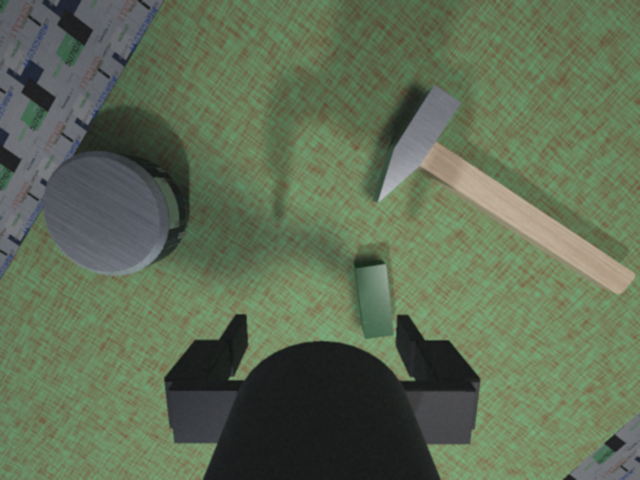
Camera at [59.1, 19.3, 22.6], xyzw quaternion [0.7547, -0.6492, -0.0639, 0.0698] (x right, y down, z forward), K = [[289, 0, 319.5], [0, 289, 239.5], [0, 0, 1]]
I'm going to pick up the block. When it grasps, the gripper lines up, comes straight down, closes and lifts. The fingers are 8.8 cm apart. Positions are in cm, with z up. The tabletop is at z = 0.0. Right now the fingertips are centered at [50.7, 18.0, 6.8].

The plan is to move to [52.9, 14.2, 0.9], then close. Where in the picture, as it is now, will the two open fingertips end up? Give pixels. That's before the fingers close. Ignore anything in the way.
[317, 274] and [430, 274]

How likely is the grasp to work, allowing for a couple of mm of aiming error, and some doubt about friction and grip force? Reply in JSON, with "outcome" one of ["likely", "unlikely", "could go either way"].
{"outcome": "likely"}

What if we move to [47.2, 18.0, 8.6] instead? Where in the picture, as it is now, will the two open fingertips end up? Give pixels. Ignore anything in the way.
[232, 405] and [391, 405]

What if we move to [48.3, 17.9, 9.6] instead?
[230, 399] and [401, 399]
